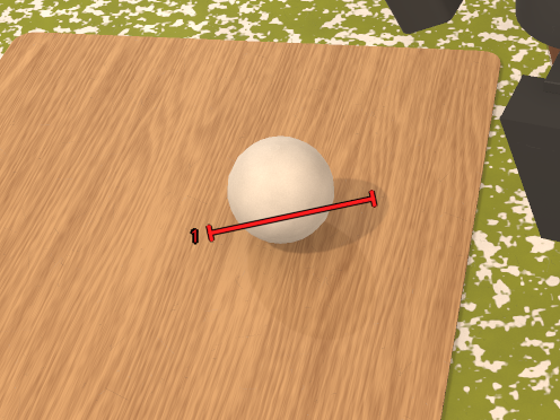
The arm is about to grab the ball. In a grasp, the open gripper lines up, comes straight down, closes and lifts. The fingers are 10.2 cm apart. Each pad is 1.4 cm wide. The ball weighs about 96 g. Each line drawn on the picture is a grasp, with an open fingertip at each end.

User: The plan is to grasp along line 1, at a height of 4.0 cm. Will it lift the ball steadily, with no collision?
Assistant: No
